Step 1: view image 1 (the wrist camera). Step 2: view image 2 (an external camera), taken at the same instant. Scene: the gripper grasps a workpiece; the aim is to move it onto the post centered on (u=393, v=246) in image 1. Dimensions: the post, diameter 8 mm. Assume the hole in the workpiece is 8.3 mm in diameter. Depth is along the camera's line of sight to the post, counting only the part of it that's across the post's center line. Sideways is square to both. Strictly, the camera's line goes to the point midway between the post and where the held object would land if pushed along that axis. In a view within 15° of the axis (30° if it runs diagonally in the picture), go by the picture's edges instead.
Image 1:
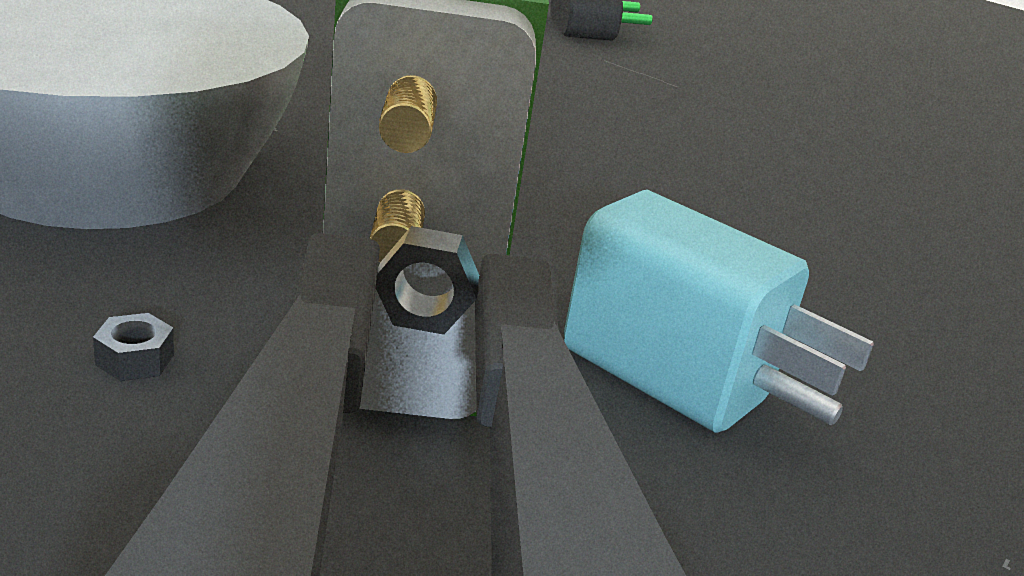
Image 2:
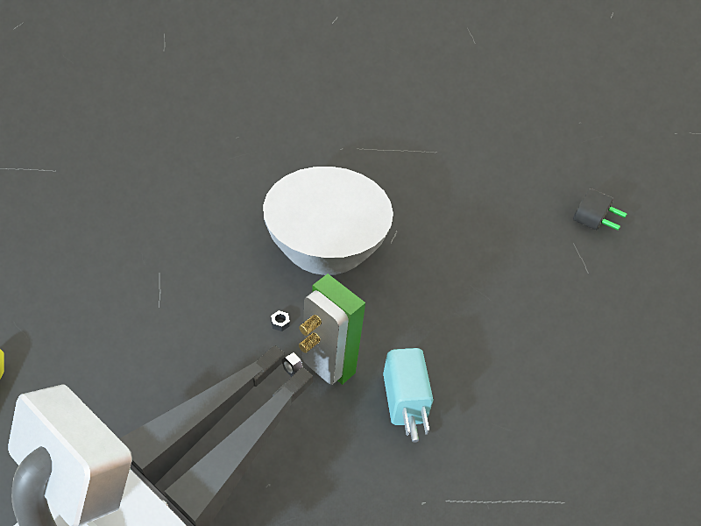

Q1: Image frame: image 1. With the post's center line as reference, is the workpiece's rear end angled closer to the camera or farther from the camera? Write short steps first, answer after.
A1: If it were straight, the workpiece would be seen about 29° from end-on
It's seen about 25° from end-on
Its rear end leans 29 - 25 = 4° closer to the camera, so its leading end points farther from the camera
Final answer: closer
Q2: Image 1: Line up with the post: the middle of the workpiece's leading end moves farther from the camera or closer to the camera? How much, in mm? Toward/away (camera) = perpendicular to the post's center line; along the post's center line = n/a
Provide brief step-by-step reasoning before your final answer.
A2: Image 1: leading end at [431, 270], post at [393, 246]
Image 2: leading end at [296, 362], post at [302, 348]
Let g be the gap along the axis, d the offset away from image 1's camera, and s the offset to the right in image 1
s ≈ 6.1 mm
In image 1 it looks 2.2 mm out along the axis: 0.47 g + 0.88 d - 0.03 s = 2.2
In image 2 it looks 8.3 mm out along the axis: 0.91 g + 0.38 d - 0.15 s = 8.3
Solving: g = 11.6 mm, d = -3.5 mm
Final answer: farther, 3.5 mm
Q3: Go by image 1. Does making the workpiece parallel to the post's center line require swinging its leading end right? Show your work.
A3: Leading end at [431, 270]
10 mm back along its center line: [420, 299]
If it were straight, that would be at [426, 305]
The difference has a component of 6.8 px left
At about 7.35 px/mm, that's 6.8 / 7.35 = 0.9 mm
Its rear end leans asin(0.9 / 10) = 5° that way, so its leading end points right
Final answer: no
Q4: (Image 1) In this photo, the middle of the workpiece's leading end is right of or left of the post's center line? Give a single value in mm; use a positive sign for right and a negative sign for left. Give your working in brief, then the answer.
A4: Leading end at [431, 270], post at [393, 246]
Gap along the axis ≈ 11.5 mm
Pushed straight on, it lands at [436, 234]
Its miss has a component of 39.7 px right
Scale that way ≈ 6.48 px/mm
Offset = 39.7 / 6.48 = 6.1 mm
Final answer: +6.1
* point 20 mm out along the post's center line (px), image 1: [379, 312]
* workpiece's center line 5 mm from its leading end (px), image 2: [290, 365]
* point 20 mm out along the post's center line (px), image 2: [280, 366]
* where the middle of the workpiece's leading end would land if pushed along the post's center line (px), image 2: [309, 351]
